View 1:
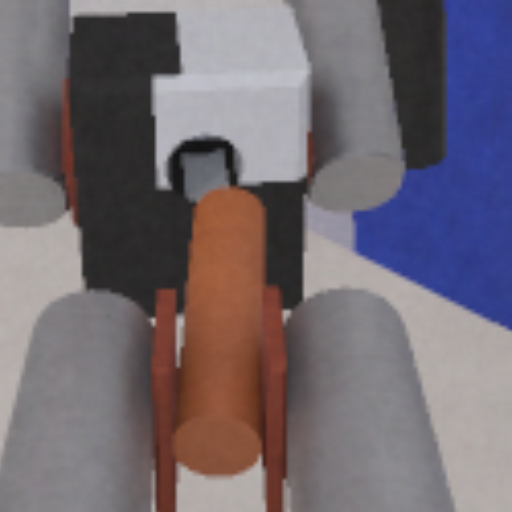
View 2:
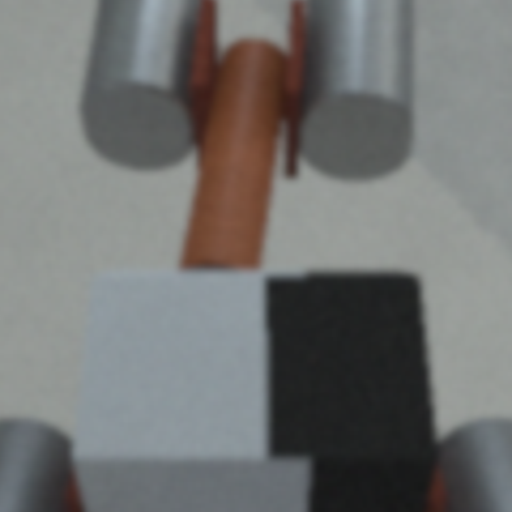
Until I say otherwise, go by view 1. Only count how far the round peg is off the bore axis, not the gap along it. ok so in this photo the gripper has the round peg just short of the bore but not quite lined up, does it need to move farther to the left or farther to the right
farther to the left
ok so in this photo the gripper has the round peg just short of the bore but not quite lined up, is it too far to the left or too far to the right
too far to the right
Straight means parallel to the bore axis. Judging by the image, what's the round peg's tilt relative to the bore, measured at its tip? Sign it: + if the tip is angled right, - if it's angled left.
7°
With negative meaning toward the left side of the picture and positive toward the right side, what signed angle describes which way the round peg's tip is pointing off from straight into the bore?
+7°
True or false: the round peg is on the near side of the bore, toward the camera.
False
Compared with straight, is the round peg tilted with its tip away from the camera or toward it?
It's tilted with its tip toward the camera.
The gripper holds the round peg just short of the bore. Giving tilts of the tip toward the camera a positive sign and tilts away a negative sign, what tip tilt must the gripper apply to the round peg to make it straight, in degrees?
-2°
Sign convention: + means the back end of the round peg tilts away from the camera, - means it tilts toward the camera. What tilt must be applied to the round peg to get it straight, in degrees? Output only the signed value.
-2
